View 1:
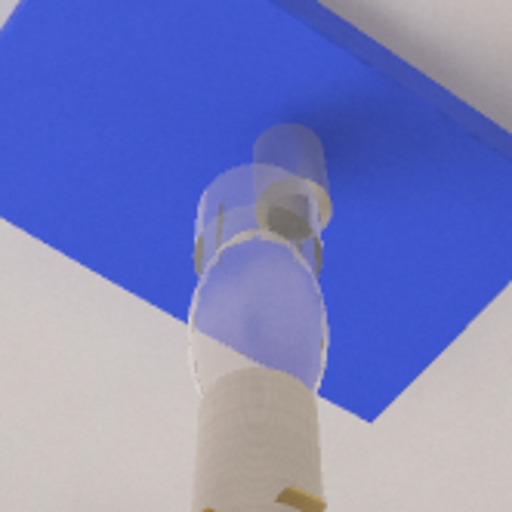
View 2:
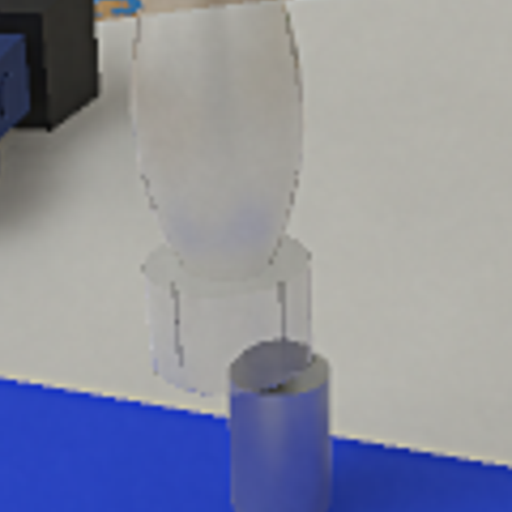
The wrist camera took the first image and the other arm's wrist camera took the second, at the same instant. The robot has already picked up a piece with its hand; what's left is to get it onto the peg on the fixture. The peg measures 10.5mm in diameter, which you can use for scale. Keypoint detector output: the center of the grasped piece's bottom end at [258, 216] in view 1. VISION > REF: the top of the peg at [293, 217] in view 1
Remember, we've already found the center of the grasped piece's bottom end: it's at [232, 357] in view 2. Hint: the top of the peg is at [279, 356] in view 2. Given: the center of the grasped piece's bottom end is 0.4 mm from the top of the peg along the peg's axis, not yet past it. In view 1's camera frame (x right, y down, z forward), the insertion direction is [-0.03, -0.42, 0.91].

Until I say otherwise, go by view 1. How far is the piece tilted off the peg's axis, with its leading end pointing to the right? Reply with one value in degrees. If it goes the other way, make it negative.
1
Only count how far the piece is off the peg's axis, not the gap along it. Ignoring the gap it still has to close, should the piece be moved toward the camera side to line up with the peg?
No
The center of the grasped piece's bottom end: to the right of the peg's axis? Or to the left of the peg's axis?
left
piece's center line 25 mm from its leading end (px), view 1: [257, 326]
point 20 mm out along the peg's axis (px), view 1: [302, 304]
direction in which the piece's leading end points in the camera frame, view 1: [-0.01, -0.40, 0.92]
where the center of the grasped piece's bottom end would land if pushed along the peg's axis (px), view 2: [232, 361]
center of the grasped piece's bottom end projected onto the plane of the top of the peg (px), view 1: [258, 214]
